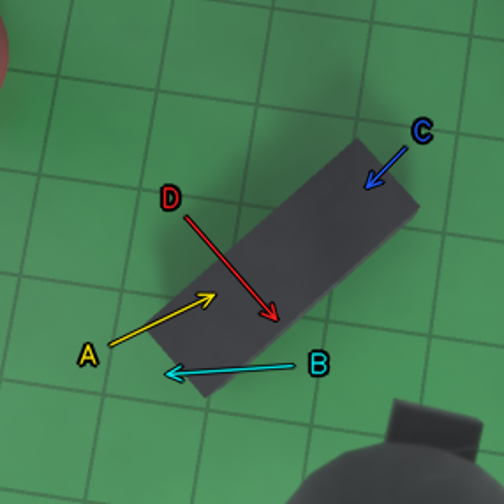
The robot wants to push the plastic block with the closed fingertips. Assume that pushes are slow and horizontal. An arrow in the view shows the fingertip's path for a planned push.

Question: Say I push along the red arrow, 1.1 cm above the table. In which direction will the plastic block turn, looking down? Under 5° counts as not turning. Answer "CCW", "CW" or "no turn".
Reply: CCW
